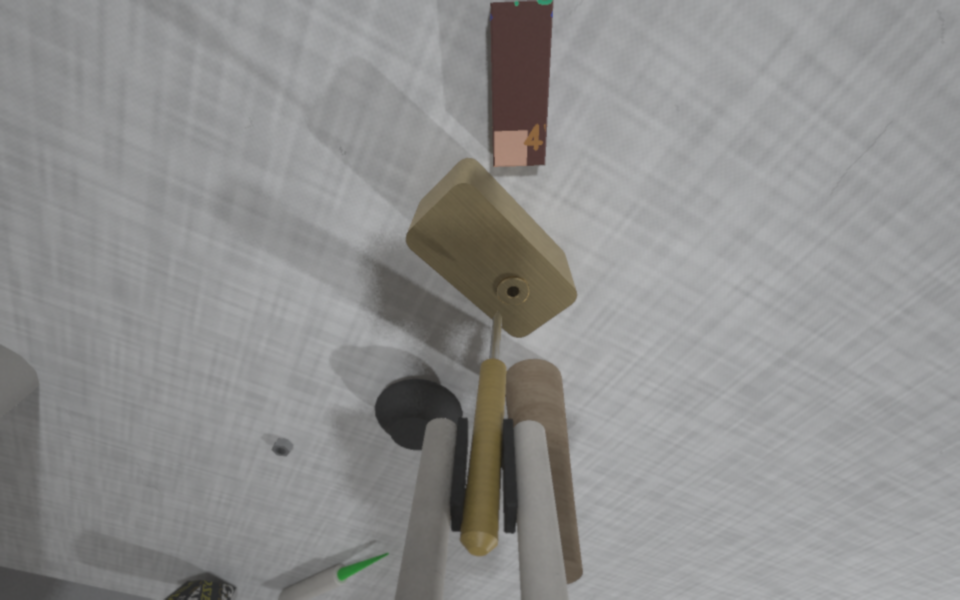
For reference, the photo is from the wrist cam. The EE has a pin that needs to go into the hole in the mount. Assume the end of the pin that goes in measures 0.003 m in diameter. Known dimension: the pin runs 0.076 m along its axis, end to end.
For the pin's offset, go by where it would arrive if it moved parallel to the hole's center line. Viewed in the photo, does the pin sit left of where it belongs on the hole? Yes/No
Yes

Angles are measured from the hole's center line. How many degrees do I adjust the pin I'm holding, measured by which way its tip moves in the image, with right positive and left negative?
-3°

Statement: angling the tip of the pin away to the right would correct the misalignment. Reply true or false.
false

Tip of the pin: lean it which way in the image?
Left
